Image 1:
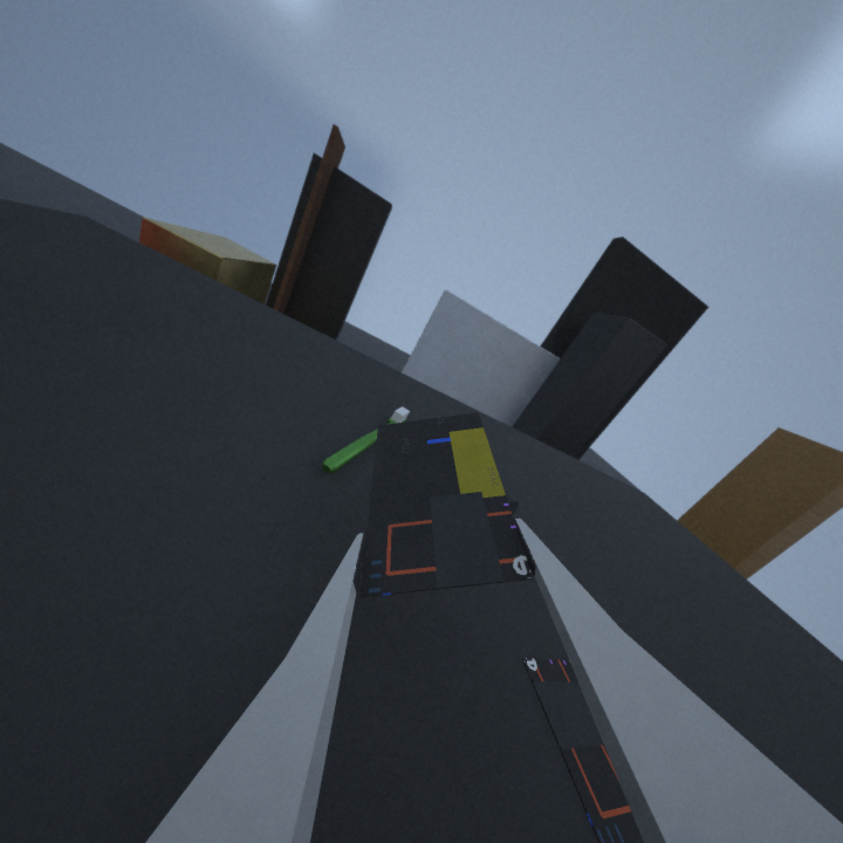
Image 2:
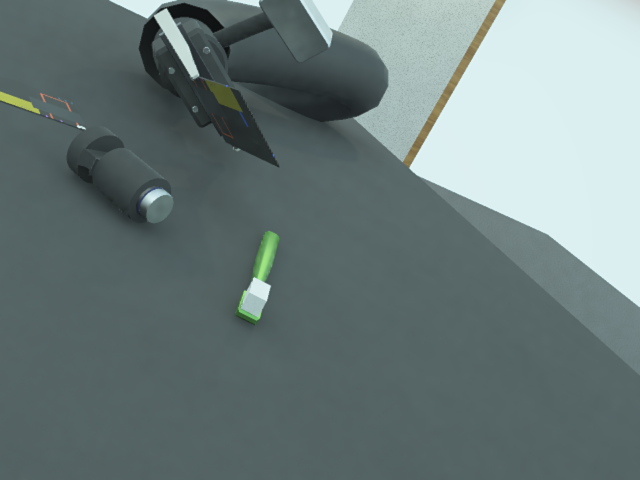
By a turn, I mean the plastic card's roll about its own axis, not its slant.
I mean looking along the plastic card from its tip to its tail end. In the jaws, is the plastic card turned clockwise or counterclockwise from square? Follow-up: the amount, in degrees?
2° clockwise

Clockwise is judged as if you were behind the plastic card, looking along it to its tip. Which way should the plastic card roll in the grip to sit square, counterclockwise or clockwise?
Clockwise

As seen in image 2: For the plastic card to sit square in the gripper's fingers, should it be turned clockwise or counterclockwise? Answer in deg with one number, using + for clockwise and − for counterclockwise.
-2
